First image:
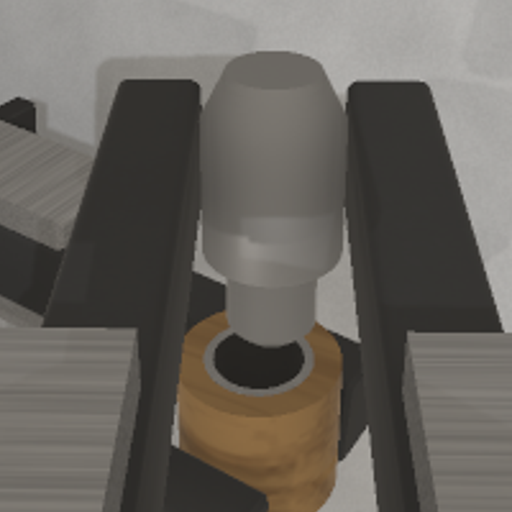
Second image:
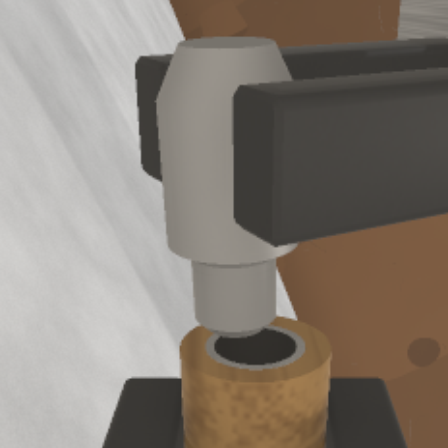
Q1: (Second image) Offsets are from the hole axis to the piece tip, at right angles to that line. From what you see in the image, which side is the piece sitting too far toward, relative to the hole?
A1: The left
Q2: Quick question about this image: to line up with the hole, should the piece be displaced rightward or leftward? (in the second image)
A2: It should be displaced rightward.
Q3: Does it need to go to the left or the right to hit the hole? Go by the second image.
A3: right
